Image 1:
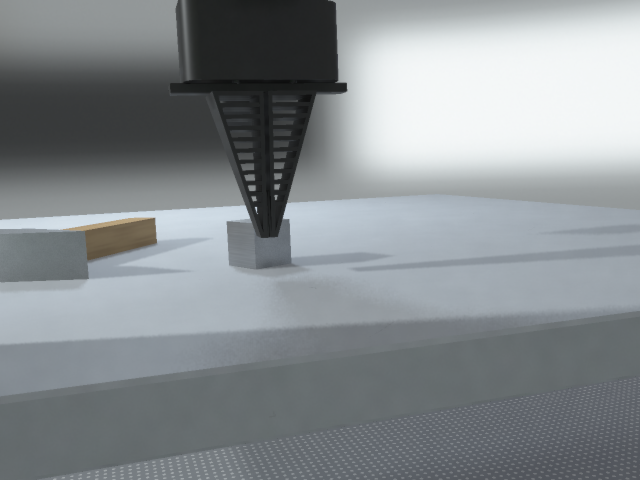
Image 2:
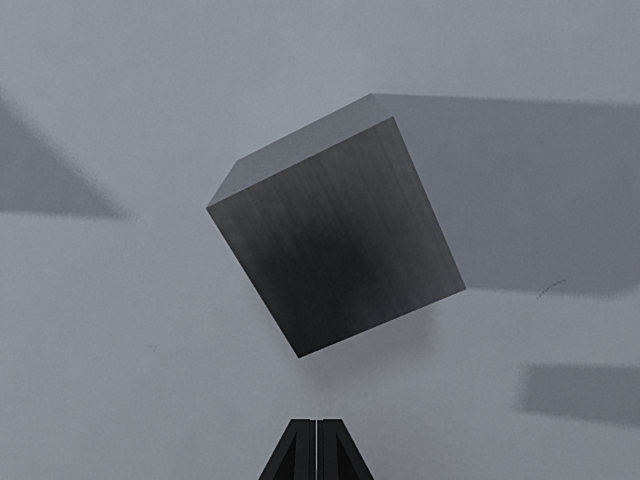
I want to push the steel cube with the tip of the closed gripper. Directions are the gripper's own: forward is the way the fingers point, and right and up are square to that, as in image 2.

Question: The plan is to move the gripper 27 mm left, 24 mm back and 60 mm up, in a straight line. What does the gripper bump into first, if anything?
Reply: Nothing

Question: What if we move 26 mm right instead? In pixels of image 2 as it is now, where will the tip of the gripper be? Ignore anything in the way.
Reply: (440, 446)
